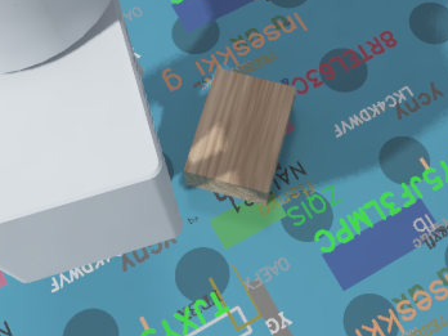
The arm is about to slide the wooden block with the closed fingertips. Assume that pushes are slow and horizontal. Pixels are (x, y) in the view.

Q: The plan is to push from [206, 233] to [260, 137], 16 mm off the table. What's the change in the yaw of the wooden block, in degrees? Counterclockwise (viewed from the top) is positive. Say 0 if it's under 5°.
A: 30

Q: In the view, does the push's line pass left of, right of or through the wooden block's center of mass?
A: Right of it

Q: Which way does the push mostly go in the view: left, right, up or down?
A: up
